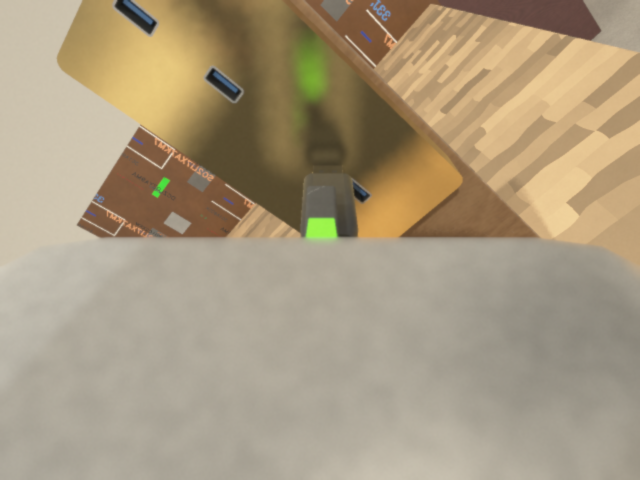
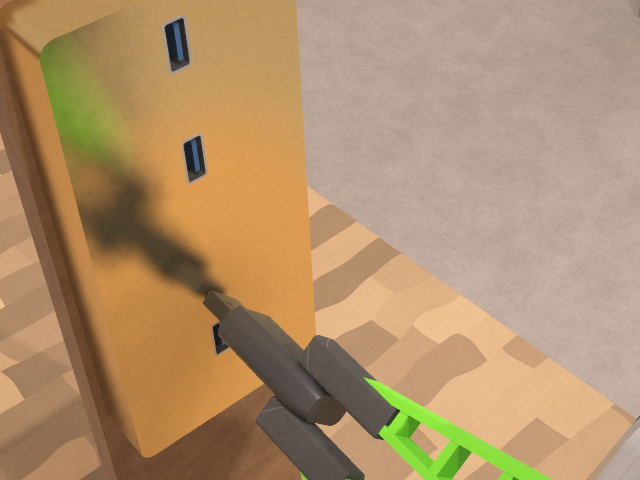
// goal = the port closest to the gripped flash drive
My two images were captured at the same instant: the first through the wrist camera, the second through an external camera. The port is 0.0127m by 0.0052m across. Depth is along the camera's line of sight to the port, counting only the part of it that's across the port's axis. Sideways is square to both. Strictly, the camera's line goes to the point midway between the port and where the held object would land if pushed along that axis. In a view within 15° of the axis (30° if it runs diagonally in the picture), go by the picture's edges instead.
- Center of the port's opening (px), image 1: (356, 191)
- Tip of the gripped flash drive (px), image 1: (327, 170)
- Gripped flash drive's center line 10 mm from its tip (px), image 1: (327, 181)
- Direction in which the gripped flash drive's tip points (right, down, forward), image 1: [0.00, -0.61, 0.80]
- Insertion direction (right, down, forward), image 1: [-0.03, -0.59, 0.81]
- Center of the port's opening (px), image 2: (221, 336)
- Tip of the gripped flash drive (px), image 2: (219, 300)
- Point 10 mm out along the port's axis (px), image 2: (241, 356)
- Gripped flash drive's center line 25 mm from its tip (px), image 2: (271, 353)
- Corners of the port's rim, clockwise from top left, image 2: (212, 326), (226, 317), (230, 346), (216, 354)
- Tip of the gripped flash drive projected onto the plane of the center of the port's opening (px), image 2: (215, 297)
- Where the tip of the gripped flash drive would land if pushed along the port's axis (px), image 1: (327, 167)

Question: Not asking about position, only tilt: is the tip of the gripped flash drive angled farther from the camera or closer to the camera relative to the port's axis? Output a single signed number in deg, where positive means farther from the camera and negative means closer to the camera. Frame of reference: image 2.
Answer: +1

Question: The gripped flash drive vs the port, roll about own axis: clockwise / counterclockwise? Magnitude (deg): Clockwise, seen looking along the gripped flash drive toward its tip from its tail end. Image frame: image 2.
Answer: 42° counterclockwise

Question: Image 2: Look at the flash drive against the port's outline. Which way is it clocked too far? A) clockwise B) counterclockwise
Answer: B

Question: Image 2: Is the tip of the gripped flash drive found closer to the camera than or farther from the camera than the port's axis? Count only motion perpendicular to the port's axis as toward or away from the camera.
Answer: Closer

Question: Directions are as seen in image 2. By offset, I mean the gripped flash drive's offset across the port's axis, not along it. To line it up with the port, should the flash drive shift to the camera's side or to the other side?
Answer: the other side

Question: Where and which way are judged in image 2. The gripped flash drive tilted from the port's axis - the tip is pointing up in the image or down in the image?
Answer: Up

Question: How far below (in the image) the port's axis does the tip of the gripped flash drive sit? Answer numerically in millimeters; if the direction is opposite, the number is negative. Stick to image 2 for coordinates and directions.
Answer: -7

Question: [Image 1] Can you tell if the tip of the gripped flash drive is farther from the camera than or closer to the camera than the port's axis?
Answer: Closer

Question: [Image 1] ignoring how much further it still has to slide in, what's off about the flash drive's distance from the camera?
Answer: it's too close

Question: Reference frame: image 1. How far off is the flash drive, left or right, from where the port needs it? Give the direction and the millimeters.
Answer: 11 mm left
